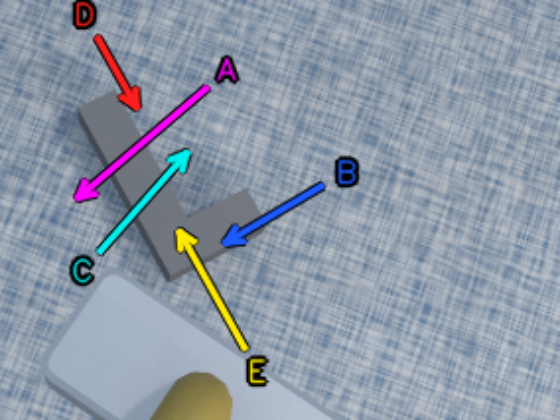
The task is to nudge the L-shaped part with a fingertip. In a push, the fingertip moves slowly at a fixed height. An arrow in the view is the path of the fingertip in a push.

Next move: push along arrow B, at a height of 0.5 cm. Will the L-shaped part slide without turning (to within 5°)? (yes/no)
no
